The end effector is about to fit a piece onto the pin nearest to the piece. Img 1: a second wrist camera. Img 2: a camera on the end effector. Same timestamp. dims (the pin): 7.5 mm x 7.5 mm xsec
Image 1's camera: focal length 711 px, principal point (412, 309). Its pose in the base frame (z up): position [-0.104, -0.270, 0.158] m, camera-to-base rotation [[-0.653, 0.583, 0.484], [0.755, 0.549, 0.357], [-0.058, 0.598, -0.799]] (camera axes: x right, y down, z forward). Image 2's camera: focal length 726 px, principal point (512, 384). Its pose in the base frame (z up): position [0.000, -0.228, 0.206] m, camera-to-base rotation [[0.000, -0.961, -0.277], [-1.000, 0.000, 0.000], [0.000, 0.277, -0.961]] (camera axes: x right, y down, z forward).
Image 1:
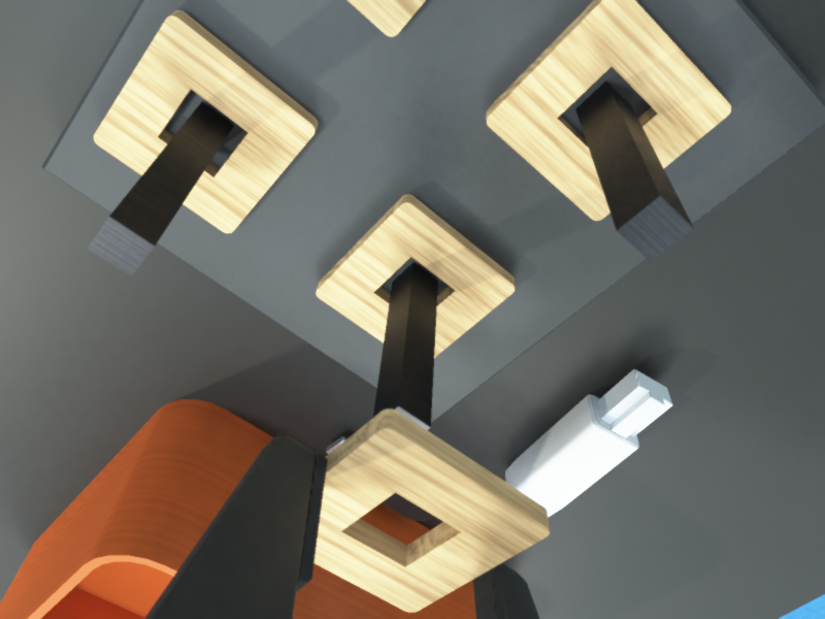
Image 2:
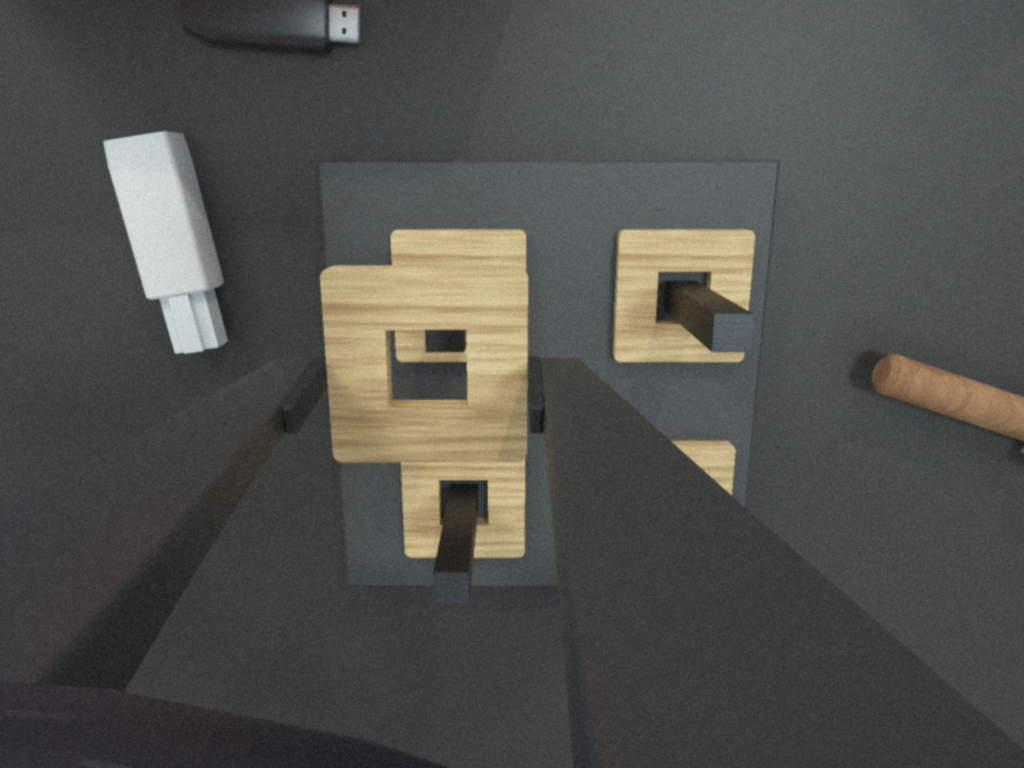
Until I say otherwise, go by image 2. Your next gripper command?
It's lined up and straight, so push it straight on.
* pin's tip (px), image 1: (401, 427)
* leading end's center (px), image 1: (402, 510)
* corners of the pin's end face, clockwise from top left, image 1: (371, 428), (398, 406), (430, 427), (403, 448)
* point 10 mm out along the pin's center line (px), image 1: (396, 471)
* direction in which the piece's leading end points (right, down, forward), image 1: [0.06, -0.60, 0.80]
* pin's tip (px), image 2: (444, 333)
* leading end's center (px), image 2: (429, 362)
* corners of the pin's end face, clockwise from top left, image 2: (424, 314), (463, 314), (464, 352), (425, 352)
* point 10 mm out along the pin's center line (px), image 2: (439, 345)
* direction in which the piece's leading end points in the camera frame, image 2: [0.00, -0.28, 0.96]
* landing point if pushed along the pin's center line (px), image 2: (439, 339)
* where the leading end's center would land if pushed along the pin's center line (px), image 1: (409, 426)
